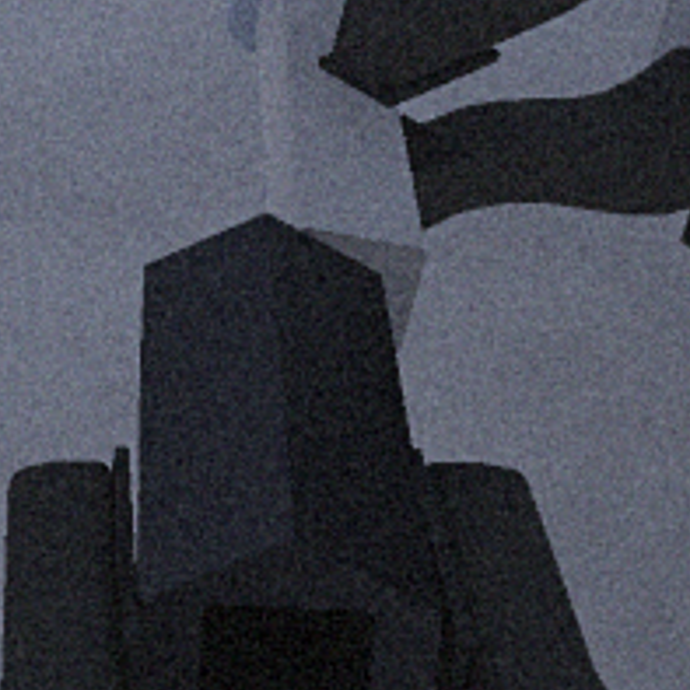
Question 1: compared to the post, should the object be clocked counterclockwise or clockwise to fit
clockwise
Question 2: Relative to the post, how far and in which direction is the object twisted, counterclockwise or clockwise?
It's twisted 9° counterclockwise.
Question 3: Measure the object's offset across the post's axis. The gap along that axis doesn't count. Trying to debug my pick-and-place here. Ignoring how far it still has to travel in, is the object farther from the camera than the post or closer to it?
Farther
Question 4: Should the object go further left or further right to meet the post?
right
